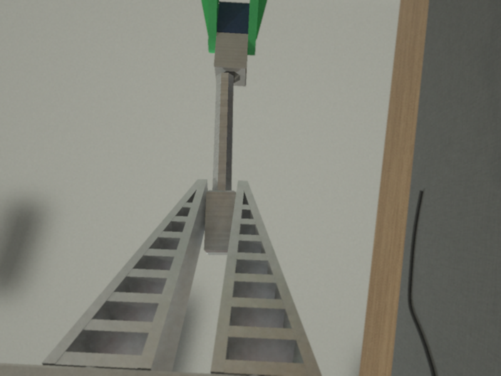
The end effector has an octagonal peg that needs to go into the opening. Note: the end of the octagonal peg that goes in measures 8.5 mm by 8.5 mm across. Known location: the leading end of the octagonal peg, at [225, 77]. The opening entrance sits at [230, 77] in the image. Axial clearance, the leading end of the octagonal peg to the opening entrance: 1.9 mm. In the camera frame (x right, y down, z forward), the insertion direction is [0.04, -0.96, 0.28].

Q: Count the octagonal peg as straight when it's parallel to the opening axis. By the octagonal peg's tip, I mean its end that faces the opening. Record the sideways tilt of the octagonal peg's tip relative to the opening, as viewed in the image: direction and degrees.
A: Left, 2°
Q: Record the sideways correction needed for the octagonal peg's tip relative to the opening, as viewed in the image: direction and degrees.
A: Right, 2°
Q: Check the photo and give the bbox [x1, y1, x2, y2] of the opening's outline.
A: [220, 71, 240, 82]
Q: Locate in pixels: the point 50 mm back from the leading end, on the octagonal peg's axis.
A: [222, 171]
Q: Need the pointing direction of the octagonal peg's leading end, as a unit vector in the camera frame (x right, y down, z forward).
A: [0.00, -0.96, 0.28]
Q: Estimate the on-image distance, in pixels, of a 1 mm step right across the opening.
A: 2.0
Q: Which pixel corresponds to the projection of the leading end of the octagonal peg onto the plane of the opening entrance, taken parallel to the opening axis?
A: [225, 74]
